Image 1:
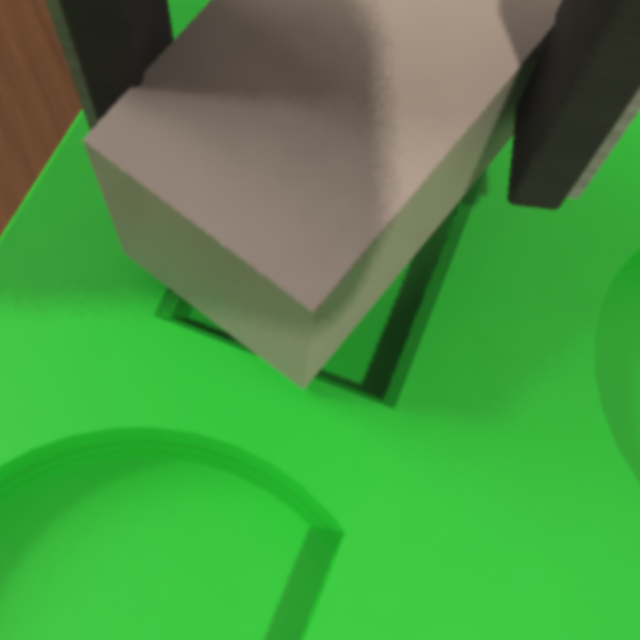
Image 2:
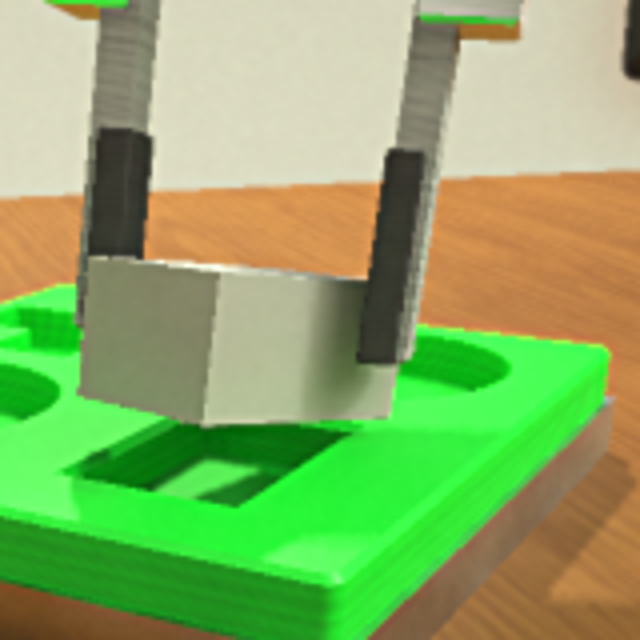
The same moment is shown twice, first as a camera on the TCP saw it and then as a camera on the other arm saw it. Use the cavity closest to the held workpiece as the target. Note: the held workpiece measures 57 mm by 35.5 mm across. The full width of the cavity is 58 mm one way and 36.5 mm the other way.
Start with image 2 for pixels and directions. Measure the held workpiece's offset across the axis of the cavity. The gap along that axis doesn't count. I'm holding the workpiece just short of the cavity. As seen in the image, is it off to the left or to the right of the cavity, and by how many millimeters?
To the right, 3.6 mm

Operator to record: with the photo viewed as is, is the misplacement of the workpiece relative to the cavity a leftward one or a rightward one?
Rightward

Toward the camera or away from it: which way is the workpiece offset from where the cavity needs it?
Away

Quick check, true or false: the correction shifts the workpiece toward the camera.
True

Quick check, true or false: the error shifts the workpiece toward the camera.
False

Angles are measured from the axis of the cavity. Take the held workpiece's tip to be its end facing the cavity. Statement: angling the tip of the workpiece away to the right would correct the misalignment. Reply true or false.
true

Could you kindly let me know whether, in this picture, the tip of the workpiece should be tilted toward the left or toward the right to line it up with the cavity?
The tip should be tilted toward the right.

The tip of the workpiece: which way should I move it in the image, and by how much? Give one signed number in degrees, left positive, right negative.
-5.0°

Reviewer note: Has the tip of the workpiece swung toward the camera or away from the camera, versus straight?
The tip has swung 9.3° toward the camera.
